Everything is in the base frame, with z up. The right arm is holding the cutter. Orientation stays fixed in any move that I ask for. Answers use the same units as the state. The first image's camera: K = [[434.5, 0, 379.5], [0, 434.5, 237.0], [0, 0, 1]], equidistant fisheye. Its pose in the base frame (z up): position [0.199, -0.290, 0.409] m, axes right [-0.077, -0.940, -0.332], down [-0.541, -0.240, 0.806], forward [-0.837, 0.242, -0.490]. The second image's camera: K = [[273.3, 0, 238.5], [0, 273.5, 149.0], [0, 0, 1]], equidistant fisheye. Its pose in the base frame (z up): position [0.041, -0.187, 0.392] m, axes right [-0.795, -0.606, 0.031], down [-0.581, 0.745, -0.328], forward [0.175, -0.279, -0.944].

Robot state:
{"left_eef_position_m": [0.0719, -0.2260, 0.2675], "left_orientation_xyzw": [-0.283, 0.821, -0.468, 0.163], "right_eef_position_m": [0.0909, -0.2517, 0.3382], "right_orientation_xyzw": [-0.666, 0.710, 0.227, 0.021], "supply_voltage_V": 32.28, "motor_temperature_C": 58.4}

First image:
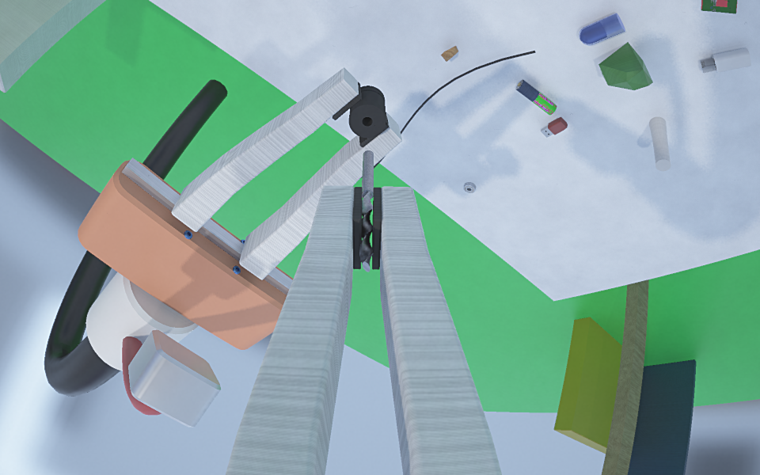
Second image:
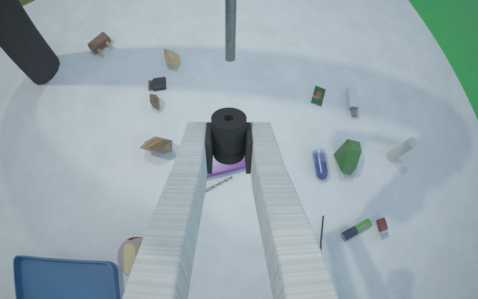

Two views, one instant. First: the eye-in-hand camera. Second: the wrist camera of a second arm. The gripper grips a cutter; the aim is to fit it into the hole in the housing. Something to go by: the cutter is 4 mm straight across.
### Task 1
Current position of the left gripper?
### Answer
[0.0719, -0.2260, 0.2675]
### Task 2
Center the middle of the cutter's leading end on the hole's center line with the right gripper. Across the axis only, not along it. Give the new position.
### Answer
[0.0909, -0.2510, 0.3385]
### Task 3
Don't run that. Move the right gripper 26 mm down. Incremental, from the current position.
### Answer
[0.0000, 0.0000, -0.0260]
